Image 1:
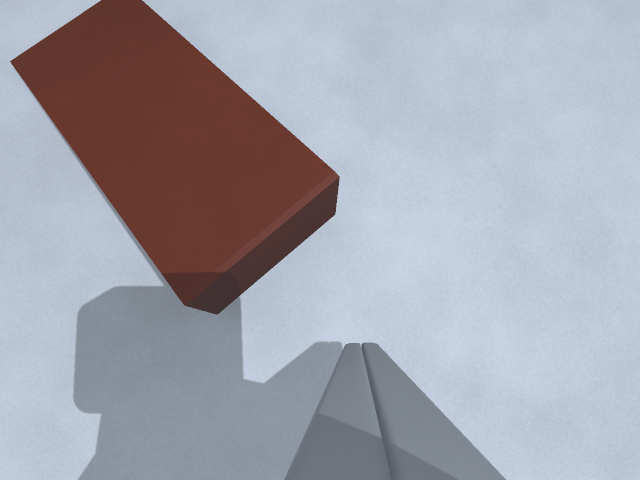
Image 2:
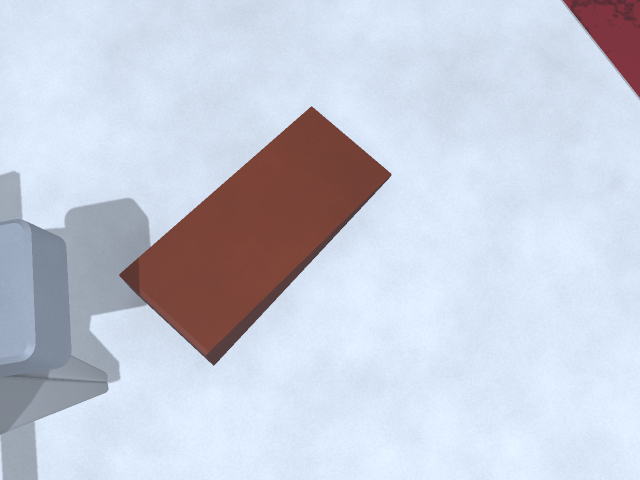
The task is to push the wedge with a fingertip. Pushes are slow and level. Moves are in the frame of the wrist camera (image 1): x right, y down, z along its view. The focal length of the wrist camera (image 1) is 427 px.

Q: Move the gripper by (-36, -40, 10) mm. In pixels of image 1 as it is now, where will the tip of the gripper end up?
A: (222, 194)

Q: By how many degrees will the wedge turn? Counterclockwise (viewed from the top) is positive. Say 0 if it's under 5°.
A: 0
